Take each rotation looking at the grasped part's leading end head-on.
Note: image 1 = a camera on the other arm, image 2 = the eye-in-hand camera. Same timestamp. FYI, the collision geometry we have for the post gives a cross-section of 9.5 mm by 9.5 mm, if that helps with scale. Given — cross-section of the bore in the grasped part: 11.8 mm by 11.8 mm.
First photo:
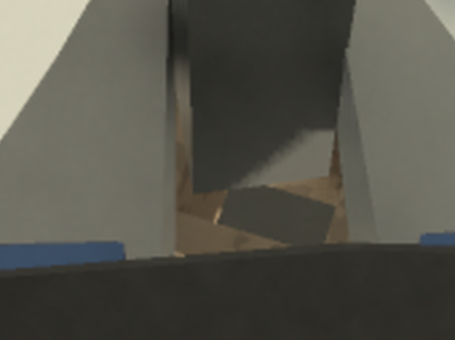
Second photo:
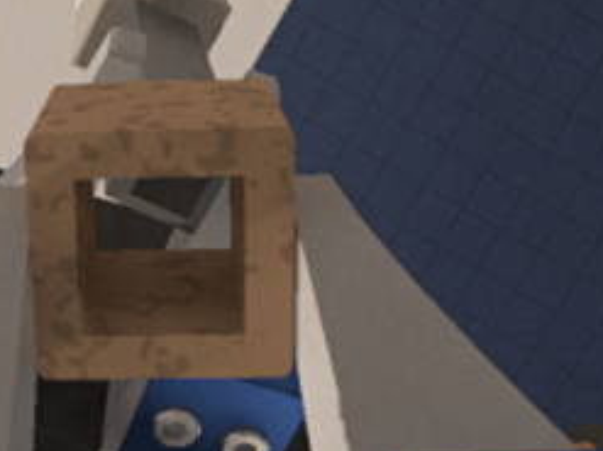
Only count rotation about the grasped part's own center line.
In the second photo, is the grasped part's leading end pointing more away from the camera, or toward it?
Away
